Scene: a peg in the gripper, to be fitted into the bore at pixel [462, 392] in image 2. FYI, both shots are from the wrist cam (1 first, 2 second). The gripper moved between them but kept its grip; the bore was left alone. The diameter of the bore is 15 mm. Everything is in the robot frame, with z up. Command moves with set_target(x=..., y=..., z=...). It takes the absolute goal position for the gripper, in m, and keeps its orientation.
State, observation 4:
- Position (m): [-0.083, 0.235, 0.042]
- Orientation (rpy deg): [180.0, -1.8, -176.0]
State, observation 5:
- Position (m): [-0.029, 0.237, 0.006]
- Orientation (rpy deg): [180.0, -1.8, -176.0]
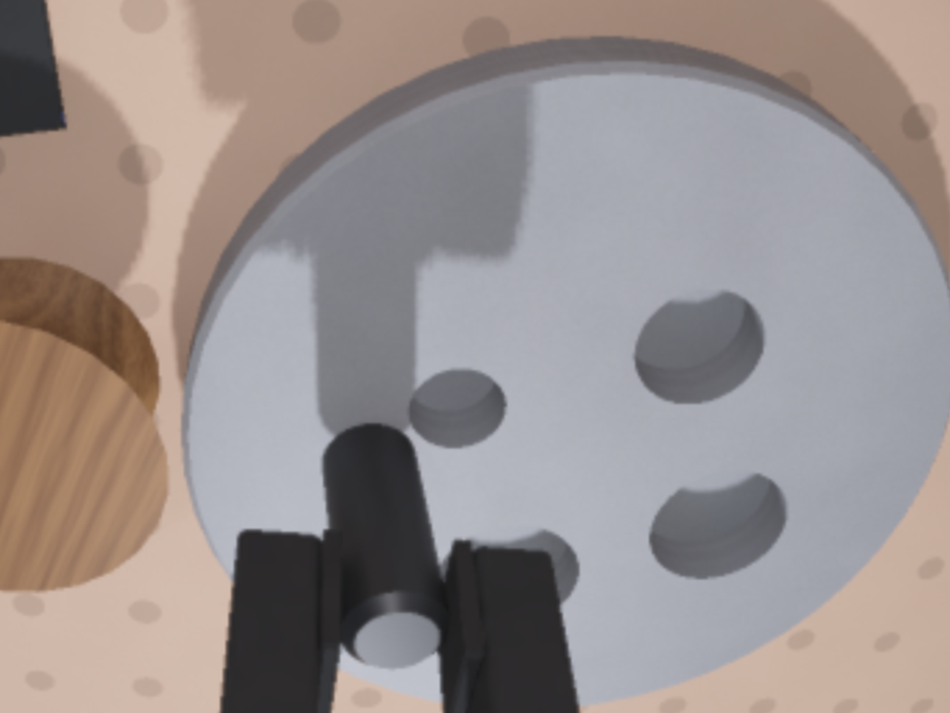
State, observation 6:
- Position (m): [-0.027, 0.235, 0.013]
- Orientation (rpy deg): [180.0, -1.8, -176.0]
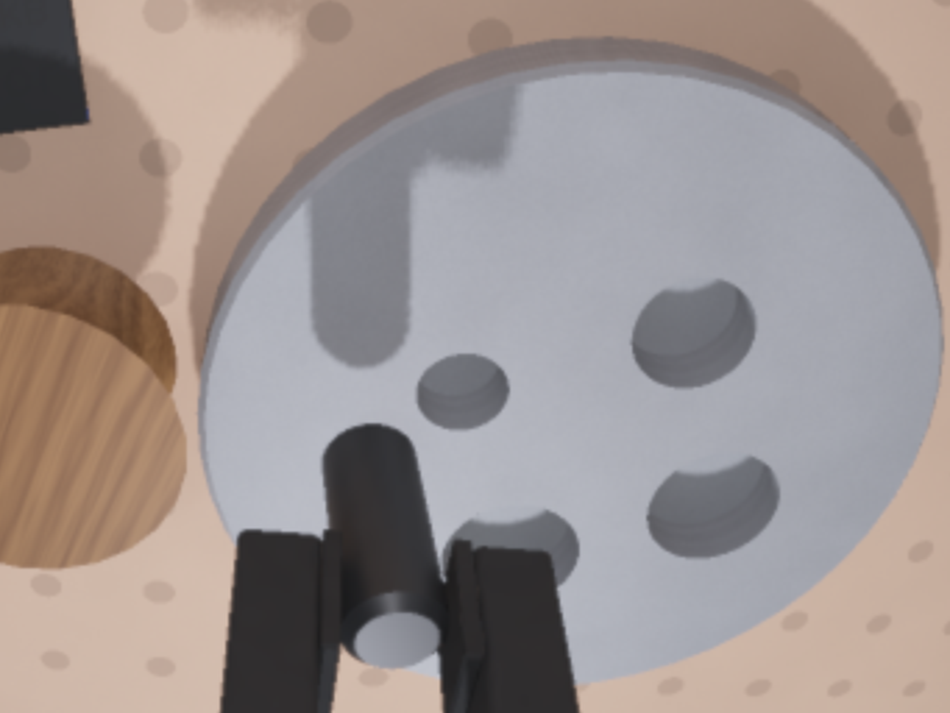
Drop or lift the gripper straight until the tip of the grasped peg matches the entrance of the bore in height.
set_target(x=-0.027, y=0.235, z=0.002)
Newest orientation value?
[180.0, -1.8, -176.0]
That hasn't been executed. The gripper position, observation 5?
[-0.029, 0.237, 0.006]
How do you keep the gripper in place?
set_target(x=-0.027, y=0.235, z=0.013)
